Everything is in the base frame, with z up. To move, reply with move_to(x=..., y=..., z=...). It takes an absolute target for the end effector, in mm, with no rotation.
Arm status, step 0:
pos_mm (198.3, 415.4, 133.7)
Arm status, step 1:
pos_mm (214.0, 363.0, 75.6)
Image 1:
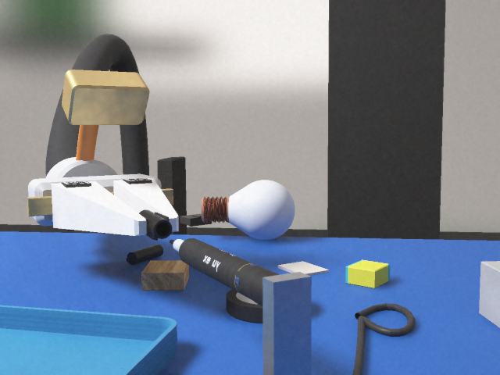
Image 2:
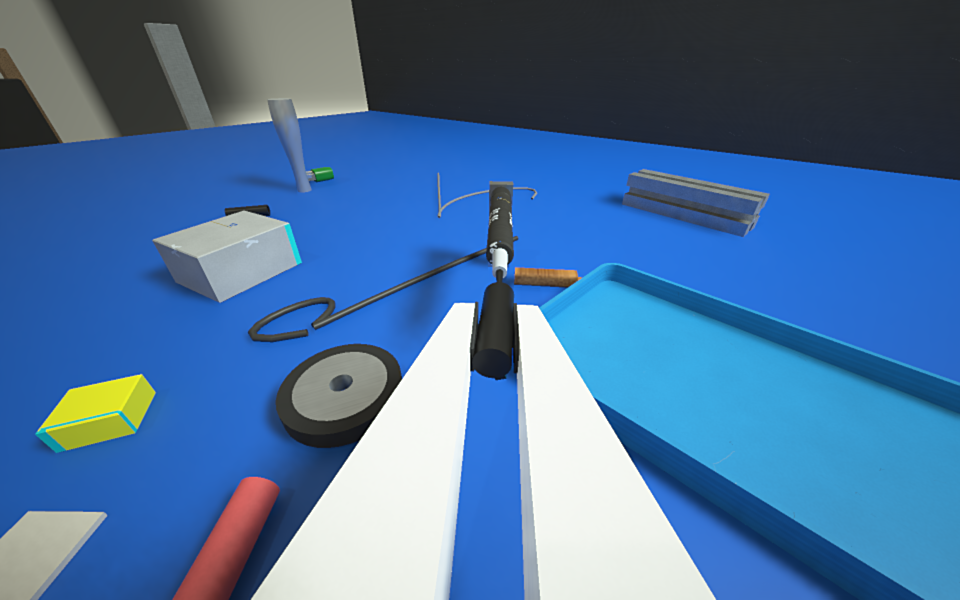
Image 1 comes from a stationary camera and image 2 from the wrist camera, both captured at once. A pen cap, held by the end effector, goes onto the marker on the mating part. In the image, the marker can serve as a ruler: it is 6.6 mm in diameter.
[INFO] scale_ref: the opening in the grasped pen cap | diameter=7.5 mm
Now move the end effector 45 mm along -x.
move_to(x=169.0, y=363.0, z=75.6)
